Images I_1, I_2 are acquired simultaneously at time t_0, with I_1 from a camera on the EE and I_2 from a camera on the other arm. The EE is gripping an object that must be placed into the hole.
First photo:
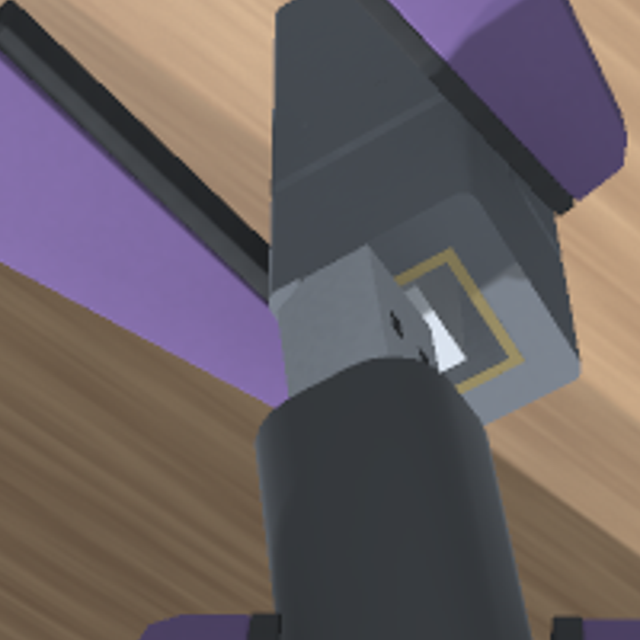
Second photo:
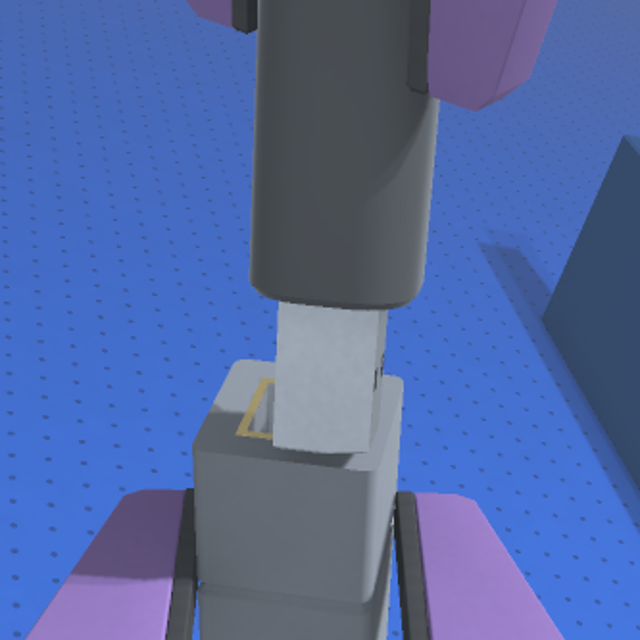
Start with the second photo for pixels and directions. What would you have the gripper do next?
Tilt the object's tail end 10.1° to the near side, pivoting on its leading end. Shift the object 2.1 mm left and 5.2 mm to the far side. Then slide it straight in.
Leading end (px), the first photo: [349, 310]
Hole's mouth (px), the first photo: [427, 337]
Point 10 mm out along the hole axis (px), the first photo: [434, 424]
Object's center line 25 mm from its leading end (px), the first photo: [398, 599]
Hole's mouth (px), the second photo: [302, 411]
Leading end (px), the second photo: [328, 436]
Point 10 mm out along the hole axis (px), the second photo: [304, 300]
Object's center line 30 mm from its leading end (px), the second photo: [352, 33]
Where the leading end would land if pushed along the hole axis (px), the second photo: [327, 445]
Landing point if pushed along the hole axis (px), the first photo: [349, 303]
